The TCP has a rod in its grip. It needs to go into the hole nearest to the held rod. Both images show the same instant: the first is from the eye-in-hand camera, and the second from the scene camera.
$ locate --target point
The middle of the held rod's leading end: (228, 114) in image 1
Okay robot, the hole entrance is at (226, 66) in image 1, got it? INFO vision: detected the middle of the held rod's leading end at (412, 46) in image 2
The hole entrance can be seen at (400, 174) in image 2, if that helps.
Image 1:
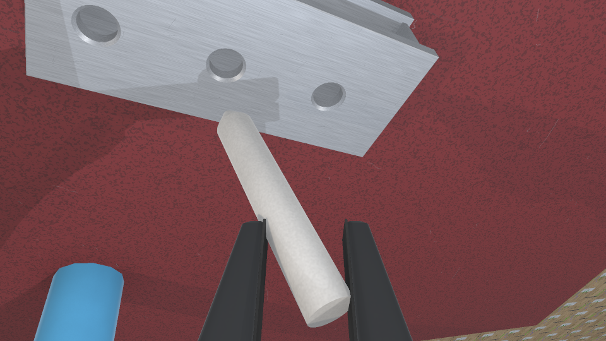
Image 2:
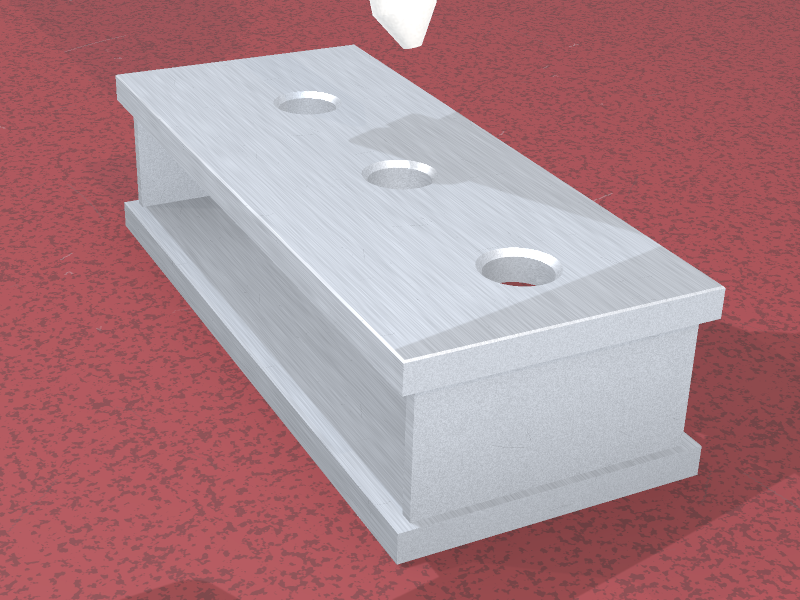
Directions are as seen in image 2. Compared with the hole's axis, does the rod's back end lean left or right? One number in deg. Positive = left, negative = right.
14

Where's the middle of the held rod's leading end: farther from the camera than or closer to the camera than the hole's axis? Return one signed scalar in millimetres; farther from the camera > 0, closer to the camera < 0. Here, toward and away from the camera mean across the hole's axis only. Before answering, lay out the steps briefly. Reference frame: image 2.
Image 2: leading end at (412, 46), hole at (400, 174)
Image 1: leading end at (228, 114), hole at (226, 66)
Let g be the gap along the axis, d the offset away from image 2's camera, and s the offset to the right in image 2
s ≈ 1.9 mm
In image 2 it looks 27.1 mm out along the axis: 0.92 g + 0.38 d = 27.1
In image 1 it looks 0.5 mm across the axis (right is positive): 0.7 d - 0.72 s = 0.5
Solving: g = 28.4 mm, d = 2.7 mm
=> 2.7

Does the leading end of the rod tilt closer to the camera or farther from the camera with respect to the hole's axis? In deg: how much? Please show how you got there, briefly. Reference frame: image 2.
If it were straight, the rod would be seen about 73° from end-on
It's seen about 83° from end-on
Its back end leans 83 - 73 = 10° farther from the camera, so its leading end points closer to the camera
=> closer, 10°
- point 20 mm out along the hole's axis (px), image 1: (226, 94)
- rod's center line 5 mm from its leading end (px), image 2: (407, 23)
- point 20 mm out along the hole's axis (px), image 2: (402, 87)
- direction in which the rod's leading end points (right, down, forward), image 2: [0.21, 0.93, 0.29]
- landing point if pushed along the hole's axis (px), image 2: (408, 169)
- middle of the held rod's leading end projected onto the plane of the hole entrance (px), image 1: (227, 72)

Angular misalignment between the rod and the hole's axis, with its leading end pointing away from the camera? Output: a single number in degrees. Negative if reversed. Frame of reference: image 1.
2

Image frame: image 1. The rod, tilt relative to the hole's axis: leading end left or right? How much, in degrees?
left, 17°

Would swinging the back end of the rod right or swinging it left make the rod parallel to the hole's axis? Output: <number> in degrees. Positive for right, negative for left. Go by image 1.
-17
